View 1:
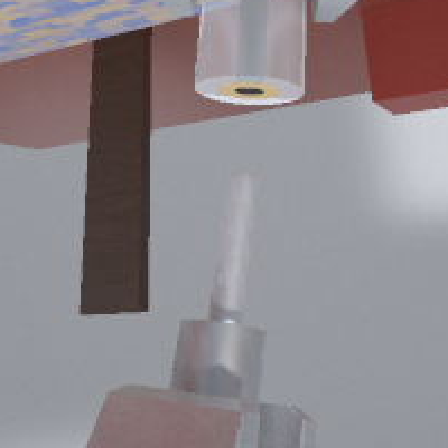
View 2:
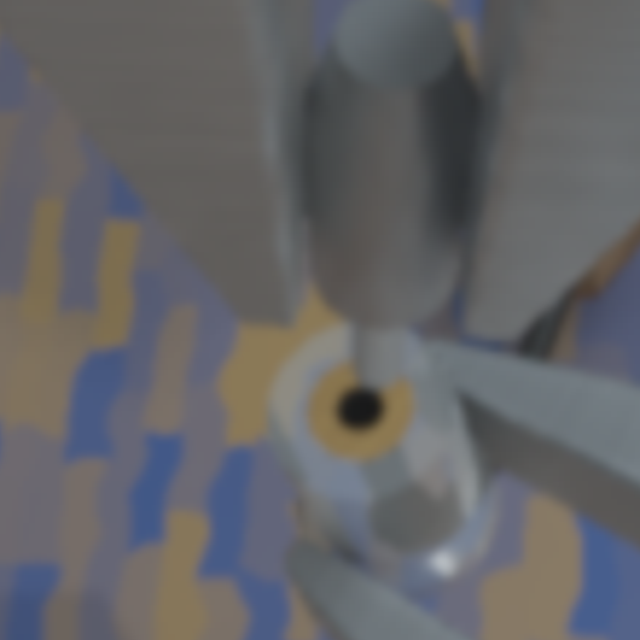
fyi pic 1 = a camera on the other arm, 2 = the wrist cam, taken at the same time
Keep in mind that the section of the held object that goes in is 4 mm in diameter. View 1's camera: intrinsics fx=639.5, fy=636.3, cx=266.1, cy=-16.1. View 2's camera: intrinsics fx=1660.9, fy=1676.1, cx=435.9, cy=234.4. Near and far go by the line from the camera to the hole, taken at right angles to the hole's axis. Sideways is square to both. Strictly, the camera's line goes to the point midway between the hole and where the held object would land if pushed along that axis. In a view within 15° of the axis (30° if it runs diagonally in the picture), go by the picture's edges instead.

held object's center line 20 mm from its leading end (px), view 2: x=384, y=248
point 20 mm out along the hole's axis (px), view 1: x=241, y=236
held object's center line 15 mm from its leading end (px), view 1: x=227, y=298
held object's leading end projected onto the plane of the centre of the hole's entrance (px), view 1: x=249, y=83
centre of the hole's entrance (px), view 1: x=249, y=91
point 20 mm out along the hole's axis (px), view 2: x=318, y=304
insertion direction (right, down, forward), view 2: [0.12, 0.47, 0.87]
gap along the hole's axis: 12.6 mm
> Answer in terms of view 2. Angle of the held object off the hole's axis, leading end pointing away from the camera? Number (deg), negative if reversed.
4
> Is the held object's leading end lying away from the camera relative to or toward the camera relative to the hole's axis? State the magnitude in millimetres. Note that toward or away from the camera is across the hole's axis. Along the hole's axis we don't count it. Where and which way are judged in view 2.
toward, 3.1 mm
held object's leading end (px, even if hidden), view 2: x=377, y=367
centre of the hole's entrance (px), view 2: x=360, y=408
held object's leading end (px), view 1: x=244, y=175
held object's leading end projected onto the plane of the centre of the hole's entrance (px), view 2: x=399, y=429
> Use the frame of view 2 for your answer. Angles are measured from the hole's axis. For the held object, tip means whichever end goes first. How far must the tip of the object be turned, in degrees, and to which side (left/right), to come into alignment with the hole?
9 degrees, right
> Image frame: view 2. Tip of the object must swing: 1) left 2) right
2
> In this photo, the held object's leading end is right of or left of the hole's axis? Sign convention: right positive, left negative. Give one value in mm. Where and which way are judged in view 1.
-0.1
